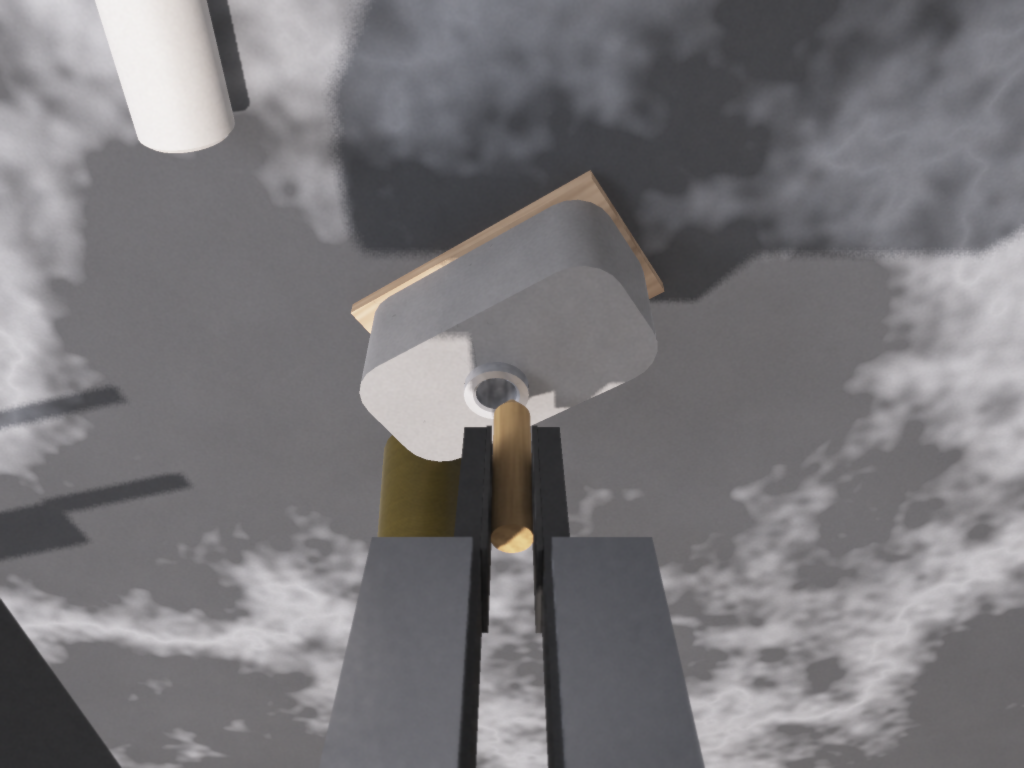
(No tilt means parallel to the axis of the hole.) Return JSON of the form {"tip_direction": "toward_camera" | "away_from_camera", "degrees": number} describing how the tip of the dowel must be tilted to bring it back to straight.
{"tip_direction": "toward_camera", "degrees": 3}
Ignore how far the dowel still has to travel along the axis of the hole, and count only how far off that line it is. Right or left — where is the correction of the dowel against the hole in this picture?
Left
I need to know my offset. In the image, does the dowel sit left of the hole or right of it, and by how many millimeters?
Right of it, 3.1 mm
